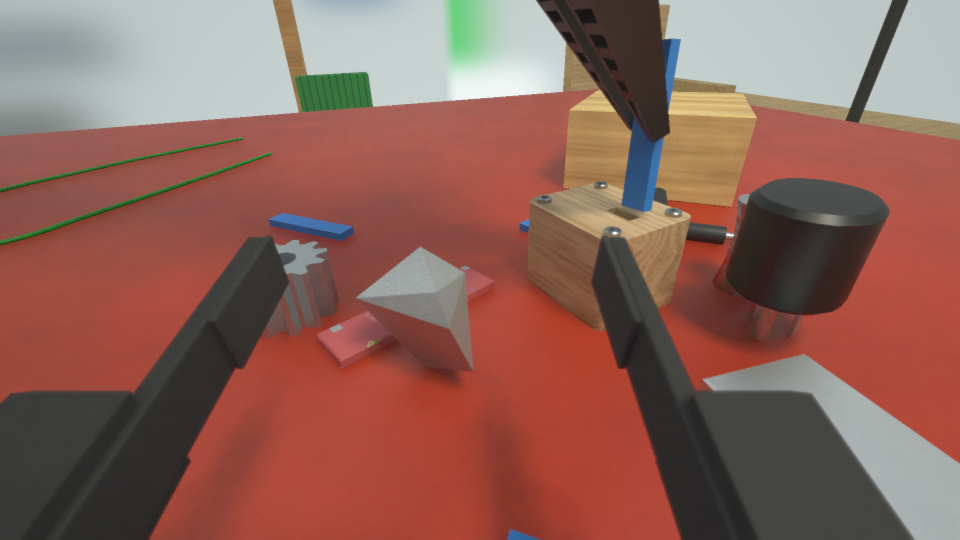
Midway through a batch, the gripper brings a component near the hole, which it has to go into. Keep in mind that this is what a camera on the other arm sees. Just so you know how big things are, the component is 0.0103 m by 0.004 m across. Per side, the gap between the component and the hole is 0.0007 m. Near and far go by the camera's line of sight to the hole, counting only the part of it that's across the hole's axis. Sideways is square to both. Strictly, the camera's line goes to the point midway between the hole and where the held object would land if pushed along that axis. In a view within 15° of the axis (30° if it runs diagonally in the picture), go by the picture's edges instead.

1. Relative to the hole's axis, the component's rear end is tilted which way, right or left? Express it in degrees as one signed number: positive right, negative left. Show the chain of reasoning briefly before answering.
Lower end at (636, 207)
20 mm back along its center line: (645, 150)
If it were straight, that would be at (645, 151)
The difference has a component of 0.5 px left
At about 3.16 px/mm, that's 0.5 / 3.16 = 0.2 mm
Its rear end leans asin(0.2 / 20) = 1° that way, so its lower end points right
Final answer: -1
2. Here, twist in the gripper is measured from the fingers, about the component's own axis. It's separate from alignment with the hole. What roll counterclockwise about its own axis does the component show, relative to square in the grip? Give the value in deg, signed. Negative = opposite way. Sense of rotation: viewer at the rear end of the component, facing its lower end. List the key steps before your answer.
Across its lower end, its midline runs from (625, 204) to (647, 211)
Square in the fingers, that would run from (629, 203) to (642, 211)
So it's rolled about 21° counterclockwise
Final answer: +21
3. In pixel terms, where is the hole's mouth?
(622, 213)
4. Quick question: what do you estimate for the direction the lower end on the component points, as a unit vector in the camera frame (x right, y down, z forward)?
[0.00, 0.91, 0.42]
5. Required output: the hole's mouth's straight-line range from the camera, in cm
16.2 cm
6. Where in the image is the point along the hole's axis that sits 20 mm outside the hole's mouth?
(630, 158)
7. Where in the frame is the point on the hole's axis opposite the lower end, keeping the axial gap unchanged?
(623, 207)
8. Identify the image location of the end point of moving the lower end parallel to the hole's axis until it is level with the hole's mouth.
(635, 213)
